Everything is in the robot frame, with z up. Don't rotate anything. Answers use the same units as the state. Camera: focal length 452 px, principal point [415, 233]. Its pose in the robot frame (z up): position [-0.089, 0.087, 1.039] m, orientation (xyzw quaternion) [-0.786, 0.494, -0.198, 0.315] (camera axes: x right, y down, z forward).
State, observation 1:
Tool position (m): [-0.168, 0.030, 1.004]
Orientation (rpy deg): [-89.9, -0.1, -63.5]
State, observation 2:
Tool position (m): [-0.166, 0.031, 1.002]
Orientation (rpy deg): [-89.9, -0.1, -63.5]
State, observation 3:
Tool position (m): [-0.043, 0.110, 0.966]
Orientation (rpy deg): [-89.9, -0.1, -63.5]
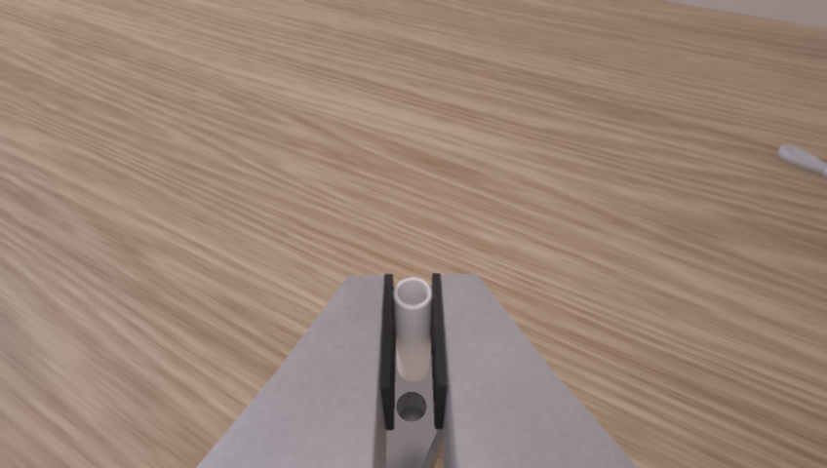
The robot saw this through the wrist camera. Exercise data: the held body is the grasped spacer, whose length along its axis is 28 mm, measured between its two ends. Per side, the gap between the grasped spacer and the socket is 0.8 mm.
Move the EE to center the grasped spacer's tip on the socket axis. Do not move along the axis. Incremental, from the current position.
[0.004, 0.003, 0.000]
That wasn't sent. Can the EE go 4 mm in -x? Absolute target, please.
[-0.047, 0.110, 0.966]
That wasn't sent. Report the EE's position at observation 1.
[-0.168, 0.030, 1.004]
